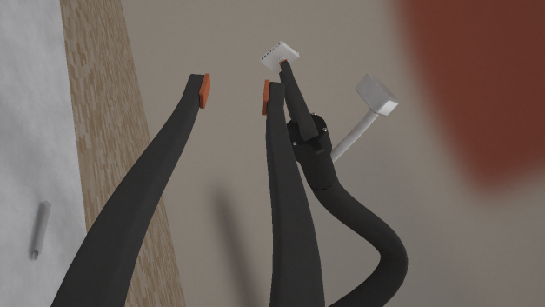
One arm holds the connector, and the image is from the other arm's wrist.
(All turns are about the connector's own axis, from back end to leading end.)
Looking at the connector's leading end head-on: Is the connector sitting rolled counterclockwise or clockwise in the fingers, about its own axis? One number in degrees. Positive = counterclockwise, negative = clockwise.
-17

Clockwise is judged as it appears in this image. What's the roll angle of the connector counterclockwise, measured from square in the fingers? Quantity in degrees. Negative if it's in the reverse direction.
-17

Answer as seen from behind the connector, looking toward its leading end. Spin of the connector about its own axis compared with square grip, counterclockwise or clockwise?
Counterclockwise

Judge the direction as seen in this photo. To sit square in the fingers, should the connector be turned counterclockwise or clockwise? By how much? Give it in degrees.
17° counterclockwise
